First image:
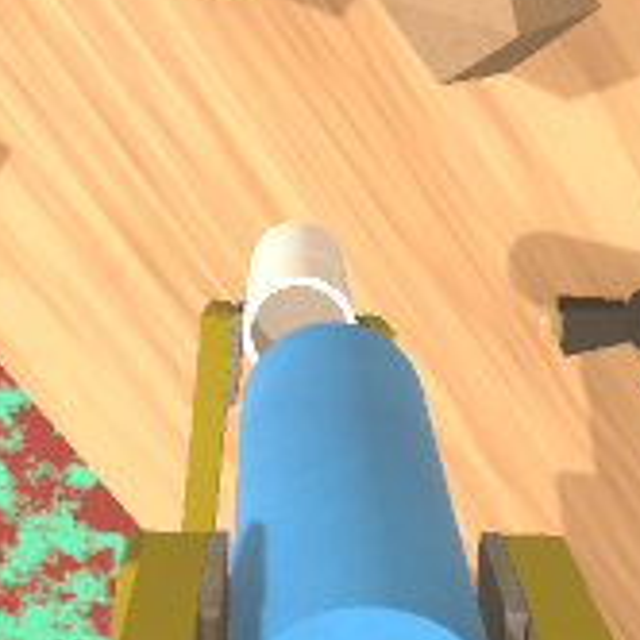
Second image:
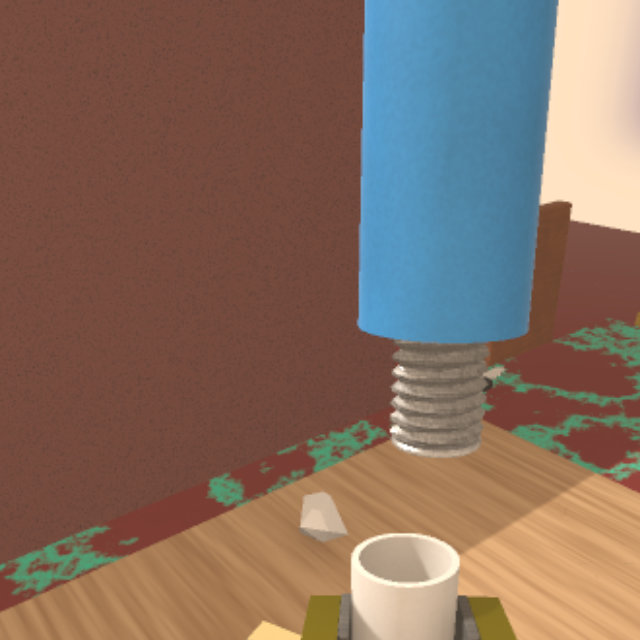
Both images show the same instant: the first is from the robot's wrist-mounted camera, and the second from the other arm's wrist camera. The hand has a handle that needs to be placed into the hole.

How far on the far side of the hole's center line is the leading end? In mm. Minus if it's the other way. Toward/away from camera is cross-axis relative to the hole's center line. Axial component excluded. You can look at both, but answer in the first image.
0.3
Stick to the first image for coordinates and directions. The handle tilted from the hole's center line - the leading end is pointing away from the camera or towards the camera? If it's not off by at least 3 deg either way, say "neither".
neither
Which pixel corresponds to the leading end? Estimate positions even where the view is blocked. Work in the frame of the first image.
(328, 370)
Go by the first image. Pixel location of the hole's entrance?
(299, 332)
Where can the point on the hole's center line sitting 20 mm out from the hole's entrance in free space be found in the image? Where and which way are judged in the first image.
(300, 365)
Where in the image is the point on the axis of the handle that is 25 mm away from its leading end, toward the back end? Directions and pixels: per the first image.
(333, 422)
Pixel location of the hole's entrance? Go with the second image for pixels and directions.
(405, 558)
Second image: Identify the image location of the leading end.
(435, 442)
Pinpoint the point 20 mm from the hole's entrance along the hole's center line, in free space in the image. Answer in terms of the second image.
(409, 457)
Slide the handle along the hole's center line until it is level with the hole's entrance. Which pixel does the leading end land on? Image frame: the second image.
(429, 557)
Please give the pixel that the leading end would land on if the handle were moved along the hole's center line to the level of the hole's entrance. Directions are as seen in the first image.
(325, 332)
